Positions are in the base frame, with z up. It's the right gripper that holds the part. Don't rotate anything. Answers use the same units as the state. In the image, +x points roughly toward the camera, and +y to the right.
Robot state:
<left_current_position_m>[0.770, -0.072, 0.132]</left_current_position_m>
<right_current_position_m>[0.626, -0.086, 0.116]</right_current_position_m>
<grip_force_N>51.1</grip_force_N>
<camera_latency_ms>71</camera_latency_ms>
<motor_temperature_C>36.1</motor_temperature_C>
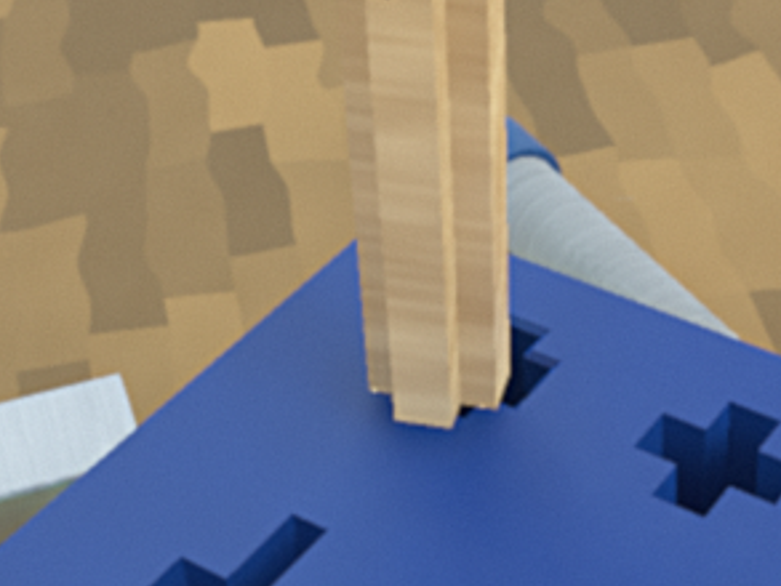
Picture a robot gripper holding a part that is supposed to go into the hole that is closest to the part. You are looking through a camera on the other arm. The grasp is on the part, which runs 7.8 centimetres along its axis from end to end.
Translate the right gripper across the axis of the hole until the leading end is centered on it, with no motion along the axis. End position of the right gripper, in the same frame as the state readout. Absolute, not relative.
[0.621, -0.081, 0.116]
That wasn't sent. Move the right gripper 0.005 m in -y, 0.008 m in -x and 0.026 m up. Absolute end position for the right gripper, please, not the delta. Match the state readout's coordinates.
[0.618, -0.091, 0.142]
